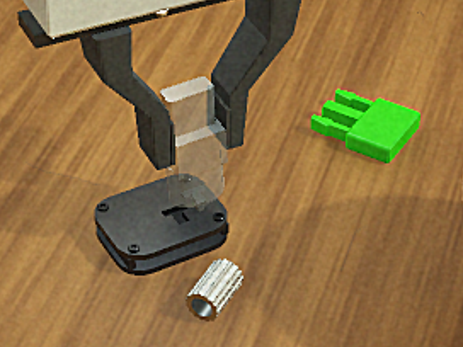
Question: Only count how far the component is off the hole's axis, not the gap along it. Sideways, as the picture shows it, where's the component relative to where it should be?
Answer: Too far right
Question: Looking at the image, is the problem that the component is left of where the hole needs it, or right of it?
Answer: It's right of it.
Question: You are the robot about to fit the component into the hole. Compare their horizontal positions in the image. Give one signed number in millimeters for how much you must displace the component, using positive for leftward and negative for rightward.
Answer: +8 mm
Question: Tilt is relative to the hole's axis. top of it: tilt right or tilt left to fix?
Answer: right
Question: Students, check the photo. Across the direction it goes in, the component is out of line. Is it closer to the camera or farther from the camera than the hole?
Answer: Farther
